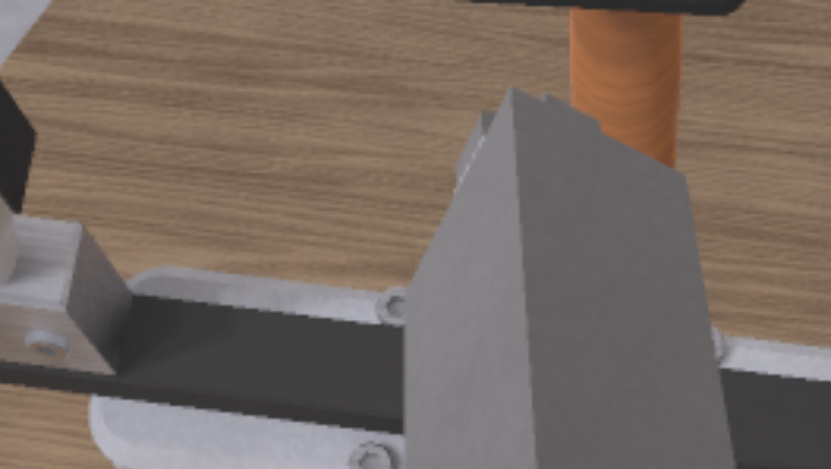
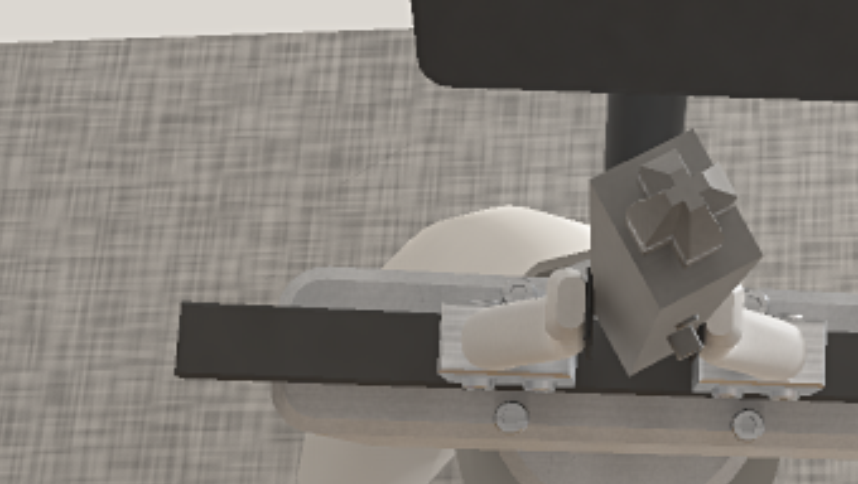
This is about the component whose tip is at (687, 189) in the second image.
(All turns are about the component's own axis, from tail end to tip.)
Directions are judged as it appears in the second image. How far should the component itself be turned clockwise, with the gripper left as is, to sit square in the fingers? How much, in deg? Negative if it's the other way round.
31
